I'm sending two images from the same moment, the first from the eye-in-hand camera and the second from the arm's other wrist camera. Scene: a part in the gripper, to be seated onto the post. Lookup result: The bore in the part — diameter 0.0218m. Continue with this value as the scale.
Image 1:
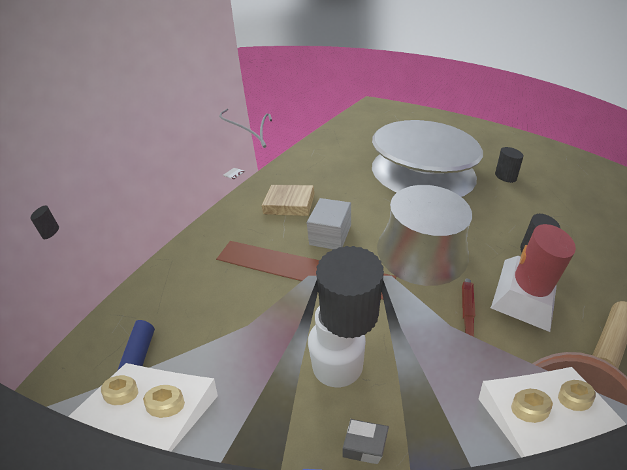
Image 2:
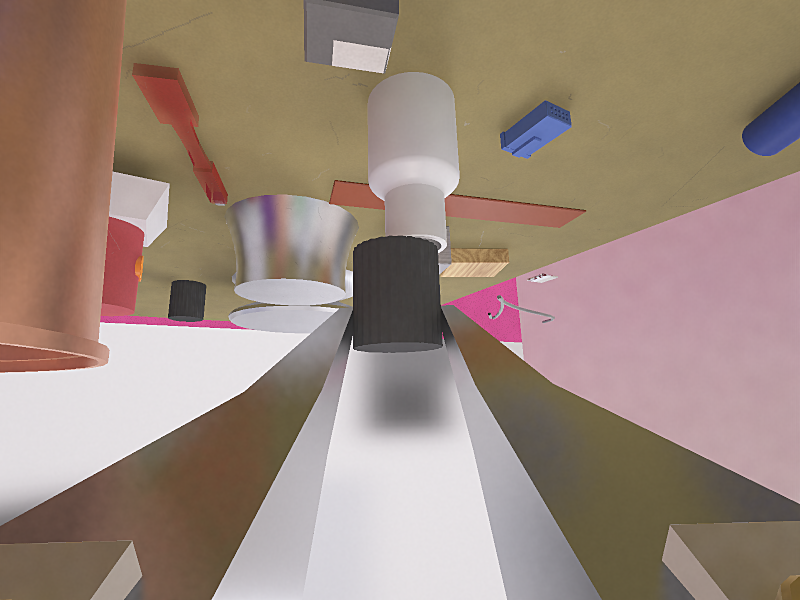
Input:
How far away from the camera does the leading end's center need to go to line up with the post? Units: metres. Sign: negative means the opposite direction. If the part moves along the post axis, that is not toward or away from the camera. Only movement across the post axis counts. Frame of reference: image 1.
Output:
+0.0001
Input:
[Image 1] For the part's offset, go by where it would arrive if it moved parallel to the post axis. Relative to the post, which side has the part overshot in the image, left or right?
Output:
Right
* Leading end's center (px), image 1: (349, 313)
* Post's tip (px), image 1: (335, 315)
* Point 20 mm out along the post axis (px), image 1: (334, 289)
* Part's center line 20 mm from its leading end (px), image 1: (349, 287)
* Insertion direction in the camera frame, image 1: [0.06, 0.75, 0.66]
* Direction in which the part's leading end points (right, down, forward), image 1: [0.06, 0.75, 0.66]
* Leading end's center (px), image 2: (395, 251)
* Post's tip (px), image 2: (416, 247)
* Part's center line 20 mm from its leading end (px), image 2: (397, 311)
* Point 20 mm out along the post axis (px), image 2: (418, 306)
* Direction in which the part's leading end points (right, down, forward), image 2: [-0.03, -0.97, 0.23]
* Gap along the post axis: 0.0013 m
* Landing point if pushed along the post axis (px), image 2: (395, 248)
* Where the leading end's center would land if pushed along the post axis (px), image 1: (349, 315)
